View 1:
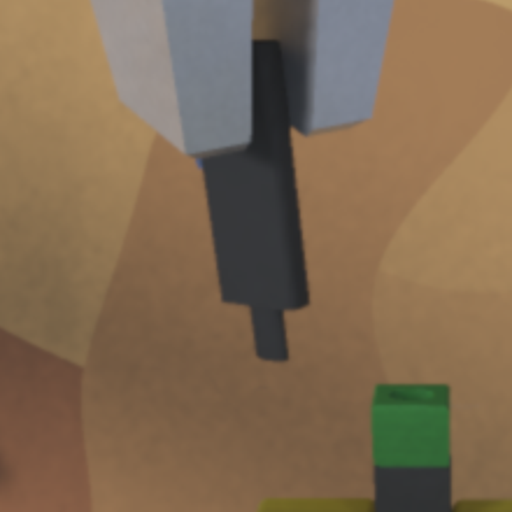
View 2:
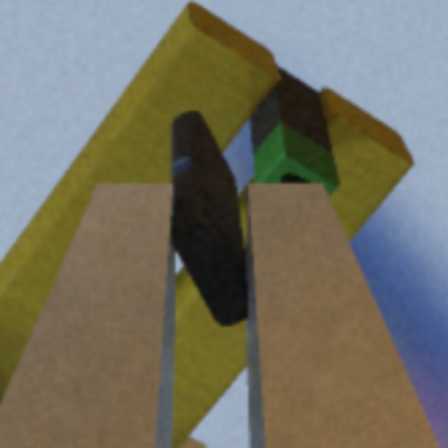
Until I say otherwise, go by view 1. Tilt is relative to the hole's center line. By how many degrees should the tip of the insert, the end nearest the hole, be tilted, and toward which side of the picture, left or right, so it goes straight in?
2.4° to the left
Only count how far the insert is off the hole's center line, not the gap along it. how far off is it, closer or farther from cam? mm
farther, 2.9 mm
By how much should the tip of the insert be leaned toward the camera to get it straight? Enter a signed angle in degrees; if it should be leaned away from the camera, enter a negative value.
-6.8°
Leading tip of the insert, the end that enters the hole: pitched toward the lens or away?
Toward the lens
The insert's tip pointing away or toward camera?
toward
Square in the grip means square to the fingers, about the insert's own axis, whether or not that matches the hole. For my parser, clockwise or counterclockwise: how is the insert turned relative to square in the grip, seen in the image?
counterclockwise
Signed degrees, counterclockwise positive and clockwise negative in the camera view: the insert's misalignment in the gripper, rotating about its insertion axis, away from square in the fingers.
26.1°
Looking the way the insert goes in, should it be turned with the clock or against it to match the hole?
Against it
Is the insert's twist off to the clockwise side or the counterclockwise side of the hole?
clockwise
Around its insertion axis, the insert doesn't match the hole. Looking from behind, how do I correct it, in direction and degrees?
Counter-clockwise by 28.9°
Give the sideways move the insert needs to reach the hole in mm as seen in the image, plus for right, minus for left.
+14.0 mm
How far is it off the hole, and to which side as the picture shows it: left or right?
14.0 mm to the left
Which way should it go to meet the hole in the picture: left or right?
Right
